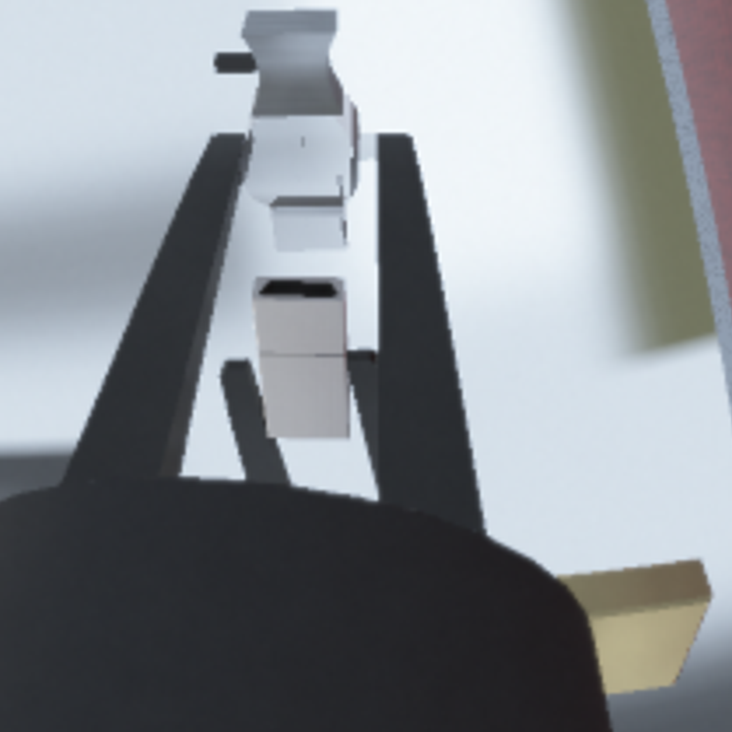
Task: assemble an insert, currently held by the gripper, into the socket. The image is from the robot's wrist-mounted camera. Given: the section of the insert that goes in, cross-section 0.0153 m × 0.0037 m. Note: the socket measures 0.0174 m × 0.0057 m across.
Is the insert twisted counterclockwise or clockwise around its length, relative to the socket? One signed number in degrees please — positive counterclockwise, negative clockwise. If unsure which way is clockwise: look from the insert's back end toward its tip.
1
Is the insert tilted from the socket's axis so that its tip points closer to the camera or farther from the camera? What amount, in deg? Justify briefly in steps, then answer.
Tip at [312, 246]
50 mm back along its center line: [292, 38]
If it were straight, that would be at [301, 31]
The difference has a component of 5.5 px closer to the camera
At about 2.1 px/mm, that's 5.5 / 2.1 = 2.6 mm
Its back end leans asin(2.6 / 50) = 3° that way, so its tip points farther from the camera
=> farther, 3 degrees
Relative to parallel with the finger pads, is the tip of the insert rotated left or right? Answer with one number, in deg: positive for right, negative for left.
2
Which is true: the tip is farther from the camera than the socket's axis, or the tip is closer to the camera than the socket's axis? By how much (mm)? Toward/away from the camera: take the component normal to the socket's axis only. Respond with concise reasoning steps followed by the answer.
Tip at [312, 246], socket at [298, 288]
Gap along the axis ≈ 13.3 mm
Pushed straight in, it lands at [315, 293]
Its miss has a component of 6.0 px closer to the camera
Scale that way ≈ 2.78 px/mm
Offset = 6.0 / 2.78 = 2.2 mm
=> closer, 2.2 mm
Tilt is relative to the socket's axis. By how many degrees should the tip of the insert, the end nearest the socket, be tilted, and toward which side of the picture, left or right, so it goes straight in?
2° to the left
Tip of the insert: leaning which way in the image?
Right
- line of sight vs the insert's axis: 51 degrees
